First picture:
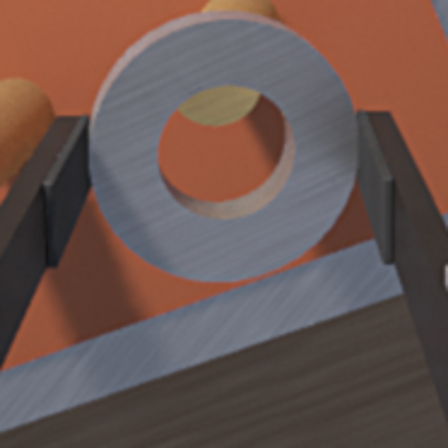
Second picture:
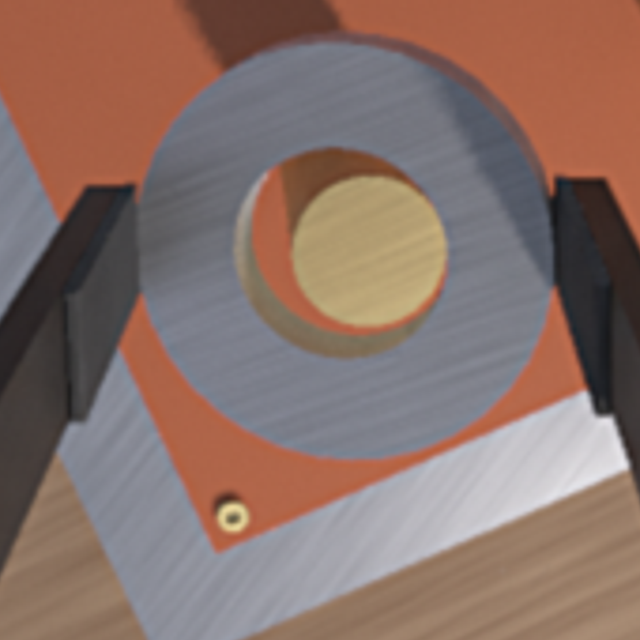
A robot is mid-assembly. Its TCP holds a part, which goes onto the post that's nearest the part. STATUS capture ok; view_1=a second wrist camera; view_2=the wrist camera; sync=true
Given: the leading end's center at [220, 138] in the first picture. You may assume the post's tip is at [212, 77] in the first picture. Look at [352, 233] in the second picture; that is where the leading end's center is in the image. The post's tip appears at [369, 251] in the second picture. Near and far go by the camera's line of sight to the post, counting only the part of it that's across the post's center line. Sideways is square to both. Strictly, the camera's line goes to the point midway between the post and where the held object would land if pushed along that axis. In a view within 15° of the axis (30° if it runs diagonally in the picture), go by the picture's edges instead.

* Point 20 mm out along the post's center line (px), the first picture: [198, 103]
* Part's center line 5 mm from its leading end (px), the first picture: [224, 147]
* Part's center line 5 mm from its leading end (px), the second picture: [344, 245]
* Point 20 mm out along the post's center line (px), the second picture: [385, 305]
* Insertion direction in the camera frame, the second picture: [-0.07, -0.12, 0.99]
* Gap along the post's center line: 16.1 mm
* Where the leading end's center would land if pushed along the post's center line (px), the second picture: [342, 195]
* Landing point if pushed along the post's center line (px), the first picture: [230, 114]
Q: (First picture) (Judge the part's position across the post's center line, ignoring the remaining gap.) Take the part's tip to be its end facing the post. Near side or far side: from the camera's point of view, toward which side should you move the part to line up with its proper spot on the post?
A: Near side
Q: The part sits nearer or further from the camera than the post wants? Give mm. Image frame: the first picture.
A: Further, 5.4 mm.
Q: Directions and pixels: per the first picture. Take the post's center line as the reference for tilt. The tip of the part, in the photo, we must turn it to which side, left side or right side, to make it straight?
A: right
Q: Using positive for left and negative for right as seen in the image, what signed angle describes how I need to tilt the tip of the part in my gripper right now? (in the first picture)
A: -14°
